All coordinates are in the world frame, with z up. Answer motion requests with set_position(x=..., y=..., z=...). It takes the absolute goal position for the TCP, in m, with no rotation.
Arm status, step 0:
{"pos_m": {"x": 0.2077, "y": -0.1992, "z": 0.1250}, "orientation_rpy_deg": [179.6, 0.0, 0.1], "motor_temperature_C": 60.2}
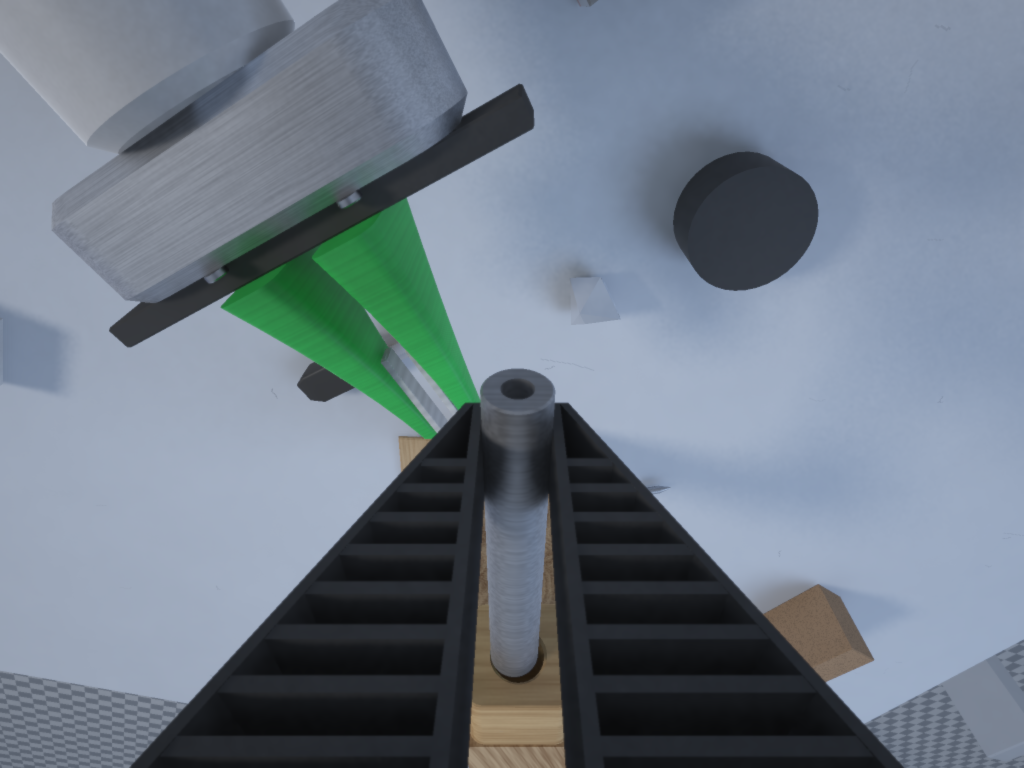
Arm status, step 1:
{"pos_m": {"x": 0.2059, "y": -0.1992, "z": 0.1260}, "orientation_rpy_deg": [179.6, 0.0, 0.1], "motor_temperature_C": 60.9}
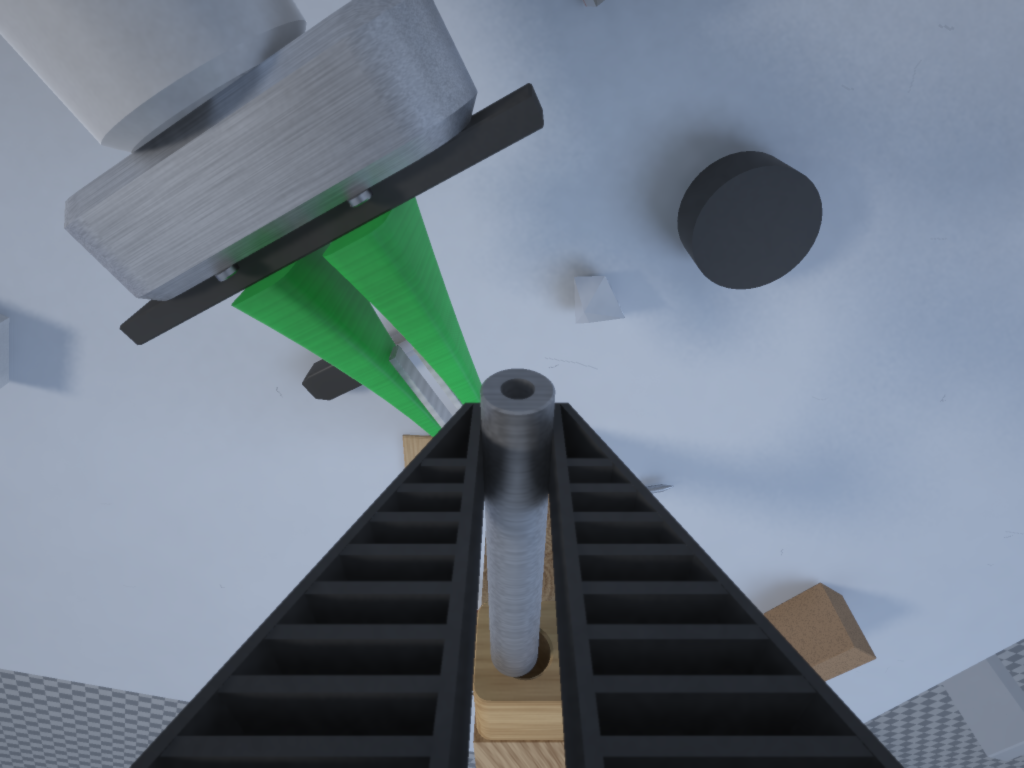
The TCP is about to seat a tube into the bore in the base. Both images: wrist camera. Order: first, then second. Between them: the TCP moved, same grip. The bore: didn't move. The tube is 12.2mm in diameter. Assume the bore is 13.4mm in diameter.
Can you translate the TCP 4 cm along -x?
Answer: set_position(x=0.1659, y=-0.1992, z=0.1260)
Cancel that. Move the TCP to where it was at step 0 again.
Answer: set_position(x=0.2077, y=-0.1992, z=0.1250)
